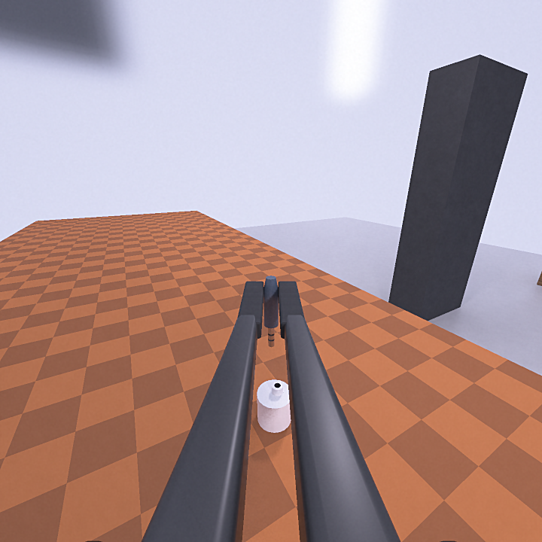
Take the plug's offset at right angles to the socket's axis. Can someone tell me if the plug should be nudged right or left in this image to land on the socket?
It should be nudged right.
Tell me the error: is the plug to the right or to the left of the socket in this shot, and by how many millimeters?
To the left, 4 millimeters
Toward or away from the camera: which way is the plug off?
Toward the camera
